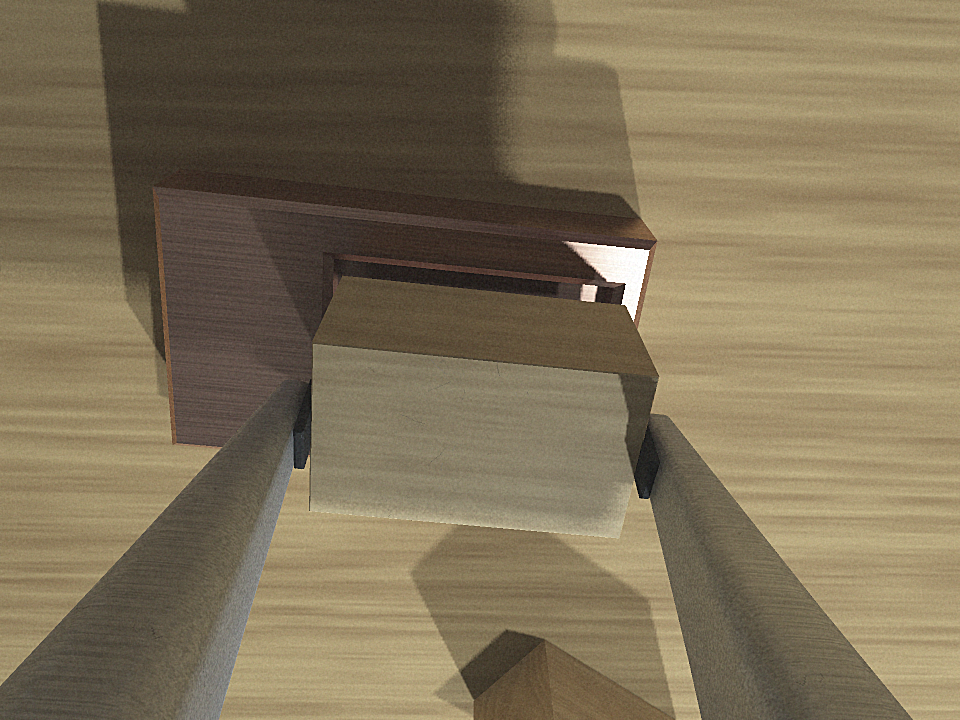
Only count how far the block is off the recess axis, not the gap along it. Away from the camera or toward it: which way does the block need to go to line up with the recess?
away
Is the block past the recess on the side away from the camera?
No
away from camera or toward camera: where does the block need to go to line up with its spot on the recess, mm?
away from camera, 1.0 mm
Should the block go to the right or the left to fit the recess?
It should go to the left.
